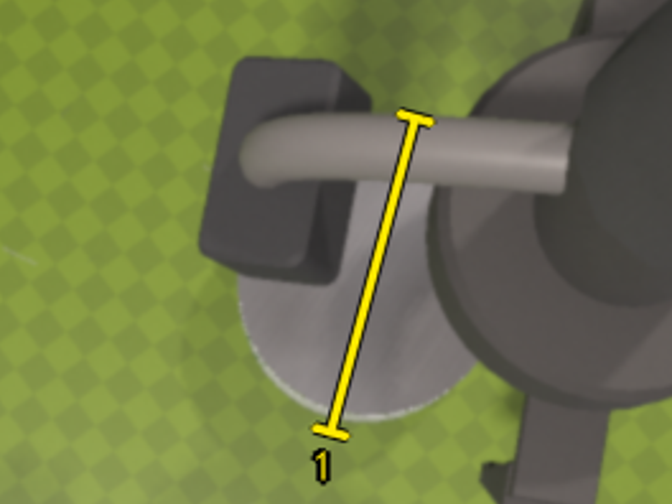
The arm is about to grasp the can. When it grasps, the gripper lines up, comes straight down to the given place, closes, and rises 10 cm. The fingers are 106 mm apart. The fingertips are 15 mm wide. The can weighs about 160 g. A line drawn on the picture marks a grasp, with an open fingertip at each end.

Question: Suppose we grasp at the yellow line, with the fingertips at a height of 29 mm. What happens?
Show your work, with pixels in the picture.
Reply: Open fingertips: [330, 432] and [415, 118]
Way in: clear.
The fingers overlap it by 6 mm from their tips.
Width at the pads: 84 mm
Once gripped, the pads press on it head-on.
Weight: about 160 g
Center of mass: [367, 290], 0 mm horizontally from the middle of where it's gripped
The pads can hold that.
Answer: It's held firmly, and lifts cleanly.
